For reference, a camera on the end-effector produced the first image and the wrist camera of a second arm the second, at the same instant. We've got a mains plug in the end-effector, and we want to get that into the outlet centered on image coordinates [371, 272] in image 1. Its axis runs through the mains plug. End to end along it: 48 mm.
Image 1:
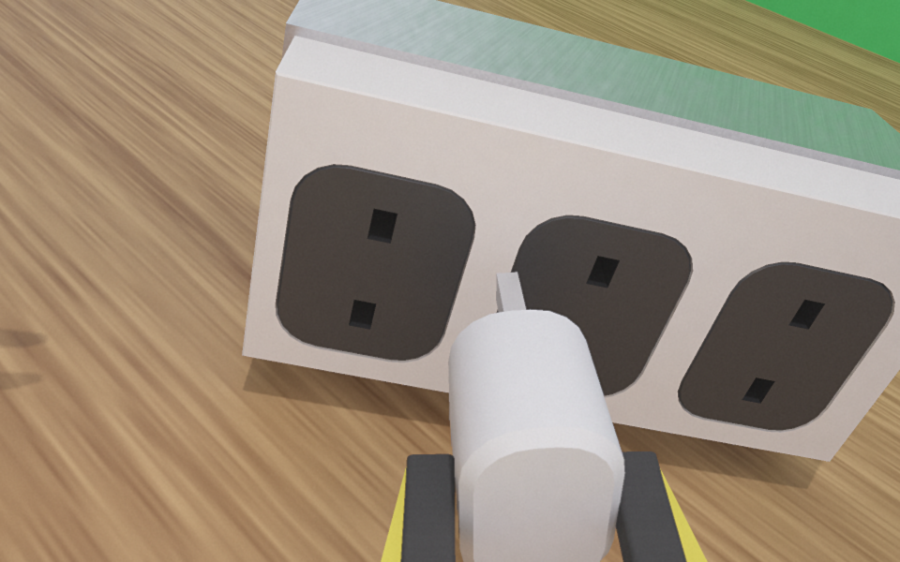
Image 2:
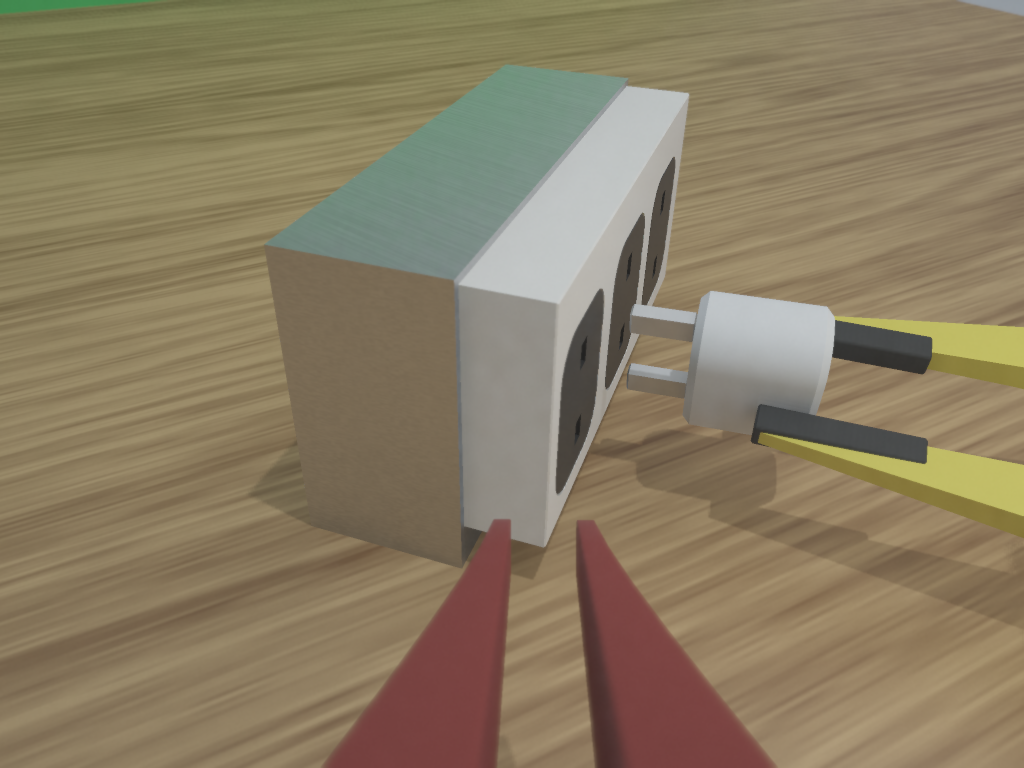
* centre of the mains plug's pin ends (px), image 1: (504, 329)
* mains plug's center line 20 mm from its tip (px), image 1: (517, 397)
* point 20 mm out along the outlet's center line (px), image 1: (362, 334)
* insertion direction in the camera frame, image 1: [0.00, -0.57, 0.82]
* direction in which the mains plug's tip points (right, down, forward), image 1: [-0.06, -0.57, 0.82]
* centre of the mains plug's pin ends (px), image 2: (629, 348)
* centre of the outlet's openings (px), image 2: (580, 392)
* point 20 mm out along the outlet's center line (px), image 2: (665, 411)
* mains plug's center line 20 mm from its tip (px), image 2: (707, 360)
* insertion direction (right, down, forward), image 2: [-0.94, -0.21, 0.26]
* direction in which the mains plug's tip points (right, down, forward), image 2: [-0.96, -0.16, 0.23]
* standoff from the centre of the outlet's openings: 5 mm
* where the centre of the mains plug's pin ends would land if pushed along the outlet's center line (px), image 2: (609, 344)
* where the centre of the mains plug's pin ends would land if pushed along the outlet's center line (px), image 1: (503, 313)

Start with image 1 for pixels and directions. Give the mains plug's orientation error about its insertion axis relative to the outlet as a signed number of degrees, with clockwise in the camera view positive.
-14.8°

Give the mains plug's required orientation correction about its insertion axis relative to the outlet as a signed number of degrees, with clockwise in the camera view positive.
14.8°

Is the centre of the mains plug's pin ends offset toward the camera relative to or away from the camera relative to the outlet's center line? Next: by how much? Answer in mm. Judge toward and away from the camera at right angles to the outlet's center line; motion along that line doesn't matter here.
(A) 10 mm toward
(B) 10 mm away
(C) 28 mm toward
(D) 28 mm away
B

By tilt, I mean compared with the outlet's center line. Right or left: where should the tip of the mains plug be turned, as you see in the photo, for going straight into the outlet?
right

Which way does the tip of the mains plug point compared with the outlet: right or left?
Left

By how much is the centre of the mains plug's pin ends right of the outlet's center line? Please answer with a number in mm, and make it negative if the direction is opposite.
27

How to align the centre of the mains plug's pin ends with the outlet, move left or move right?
left

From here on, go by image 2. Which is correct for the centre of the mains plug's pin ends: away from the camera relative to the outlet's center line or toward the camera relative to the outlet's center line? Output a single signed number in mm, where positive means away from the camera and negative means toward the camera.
25

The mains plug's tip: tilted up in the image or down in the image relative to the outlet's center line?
down

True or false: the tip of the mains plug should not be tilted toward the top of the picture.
False
